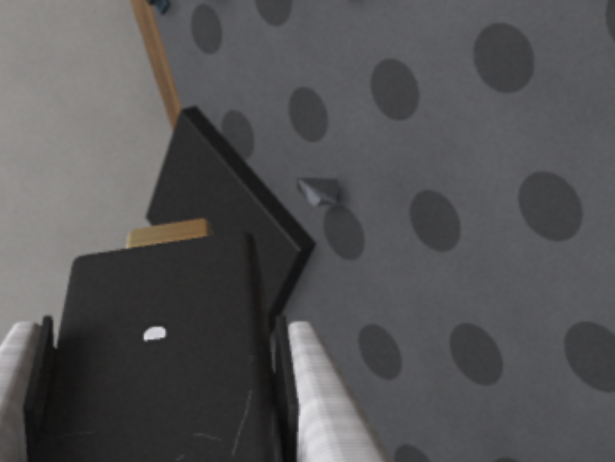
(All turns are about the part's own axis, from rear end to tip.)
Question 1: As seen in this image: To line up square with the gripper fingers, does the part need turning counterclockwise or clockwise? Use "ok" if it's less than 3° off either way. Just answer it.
clockwise
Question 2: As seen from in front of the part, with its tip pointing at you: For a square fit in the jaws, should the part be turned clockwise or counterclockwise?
counterclockwise
